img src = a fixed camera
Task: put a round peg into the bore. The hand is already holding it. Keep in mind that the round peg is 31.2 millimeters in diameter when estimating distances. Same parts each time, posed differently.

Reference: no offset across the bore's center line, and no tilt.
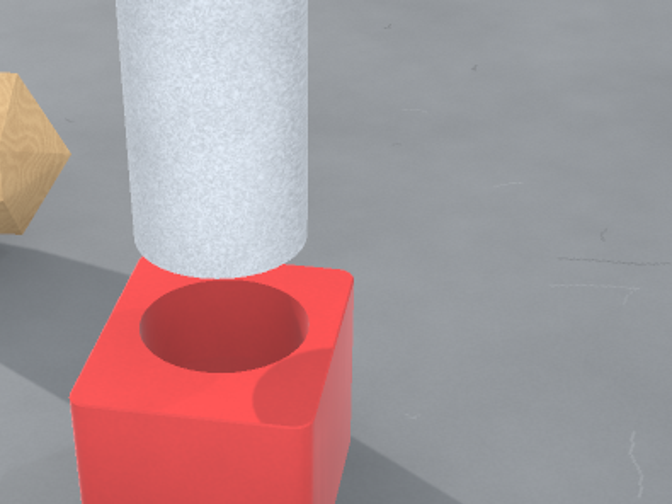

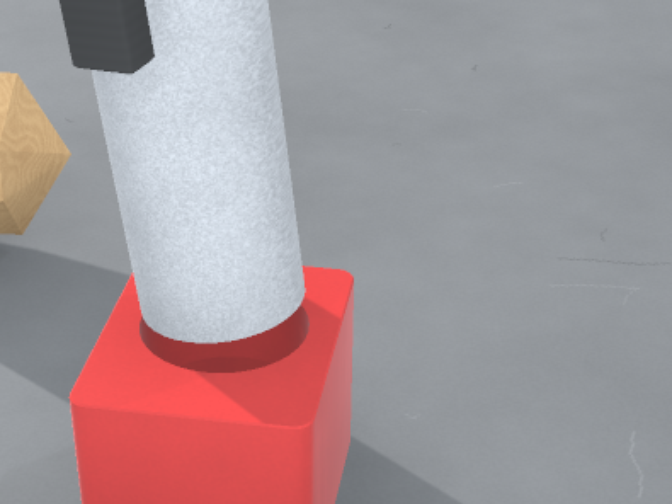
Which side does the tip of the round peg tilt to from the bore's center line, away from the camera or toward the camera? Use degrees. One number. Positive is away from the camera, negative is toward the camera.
-1
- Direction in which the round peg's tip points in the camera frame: [0.10, 0.80, 0.59]

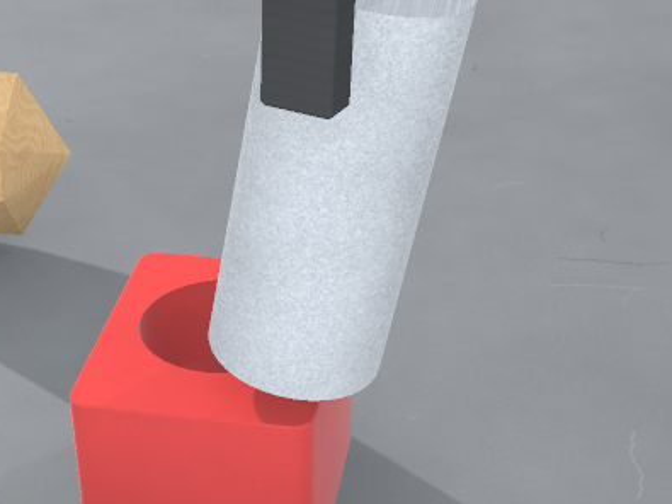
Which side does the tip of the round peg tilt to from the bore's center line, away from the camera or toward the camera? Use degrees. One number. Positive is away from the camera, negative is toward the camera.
2
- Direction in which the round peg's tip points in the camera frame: [-0.19, 0.77, 0.60]

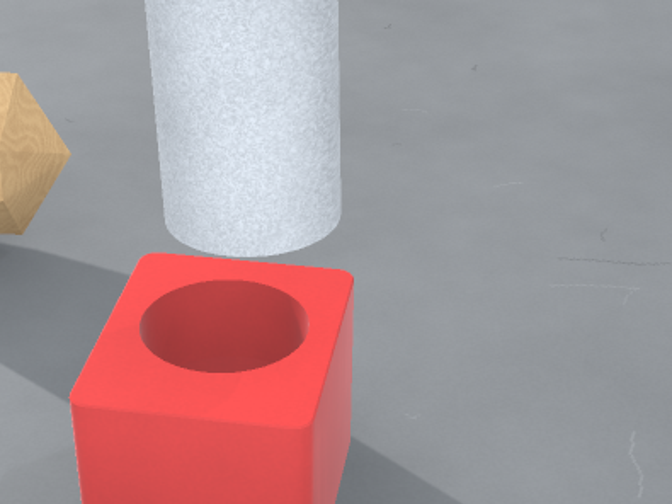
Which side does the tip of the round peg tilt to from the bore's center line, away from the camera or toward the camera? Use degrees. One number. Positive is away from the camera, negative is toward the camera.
-2
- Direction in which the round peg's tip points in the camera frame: [0.02, 0.82, 0.58]

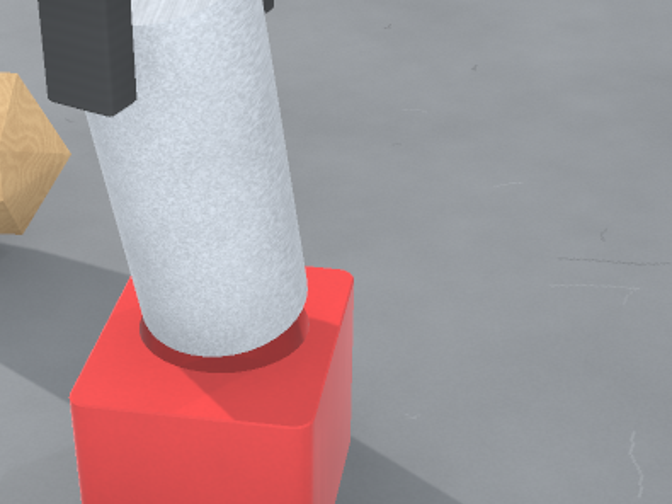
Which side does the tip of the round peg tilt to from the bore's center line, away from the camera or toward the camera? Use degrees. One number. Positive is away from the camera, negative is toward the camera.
12
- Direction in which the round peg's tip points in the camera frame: [0.11, 0.65, 0.76]

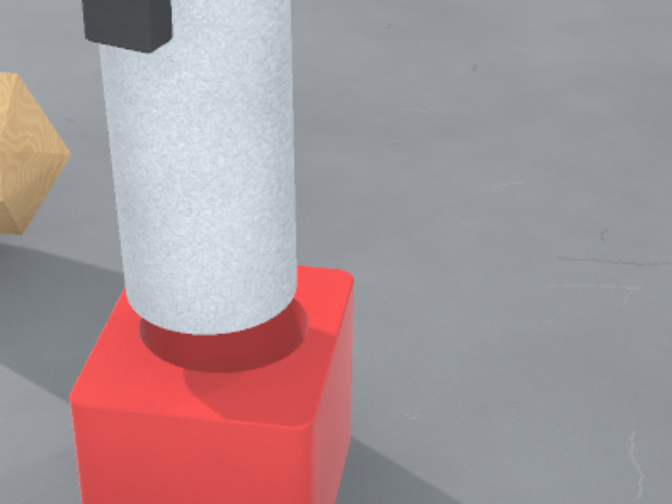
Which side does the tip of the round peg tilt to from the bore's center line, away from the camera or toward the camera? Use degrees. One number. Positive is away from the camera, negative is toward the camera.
2
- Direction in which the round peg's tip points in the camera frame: [0.01, 0.78, 0.63]

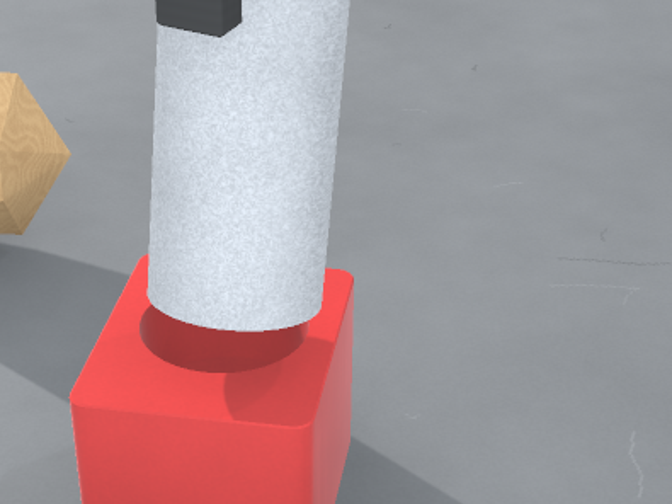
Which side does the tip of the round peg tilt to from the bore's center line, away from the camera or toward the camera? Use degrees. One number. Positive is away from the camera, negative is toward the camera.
-11
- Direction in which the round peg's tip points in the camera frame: [-0.09, 0.90, 0.43]

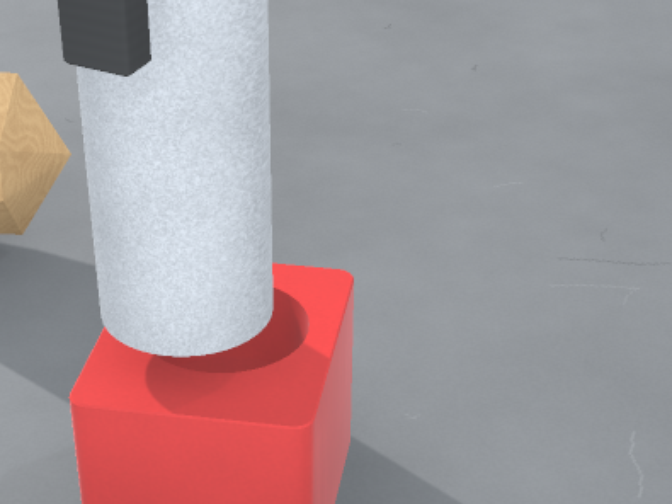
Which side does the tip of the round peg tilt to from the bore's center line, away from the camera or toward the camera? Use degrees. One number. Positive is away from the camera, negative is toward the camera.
0
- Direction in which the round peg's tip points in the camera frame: [-0.01, 0.80, 0.60]
